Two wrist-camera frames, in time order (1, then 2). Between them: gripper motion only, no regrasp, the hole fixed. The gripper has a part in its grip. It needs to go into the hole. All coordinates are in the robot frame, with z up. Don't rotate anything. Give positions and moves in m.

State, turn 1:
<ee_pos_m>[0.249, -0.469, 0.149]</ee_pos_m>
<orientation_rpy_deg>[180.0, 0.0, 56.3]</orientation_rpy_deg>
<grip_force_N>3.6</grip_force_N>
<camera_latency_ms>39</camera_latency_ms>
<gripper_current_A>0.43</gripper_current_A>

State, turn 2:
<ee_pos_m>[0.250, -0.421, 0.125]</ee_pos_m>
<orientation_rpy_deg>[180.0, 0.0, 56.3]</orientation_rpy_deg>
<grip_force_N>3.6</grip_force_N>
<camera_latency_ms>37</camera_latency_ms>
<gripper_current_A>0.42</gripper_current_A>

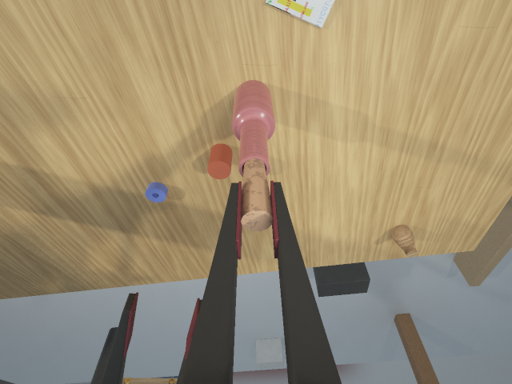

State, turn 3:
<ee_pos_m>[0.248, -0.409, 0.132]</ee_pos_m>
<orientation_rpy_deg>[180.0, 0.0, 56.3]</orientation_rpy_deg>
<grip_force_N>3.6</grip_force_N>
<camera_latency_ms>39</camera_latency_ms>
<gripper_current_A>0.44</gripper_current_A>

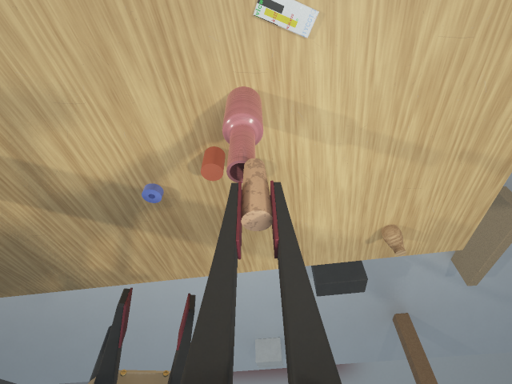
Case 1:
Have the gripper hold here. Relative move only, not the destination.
[0.000, 0.000, 0.000]

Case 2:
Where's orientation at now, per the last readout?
[180.0, 0.0, 56.3]
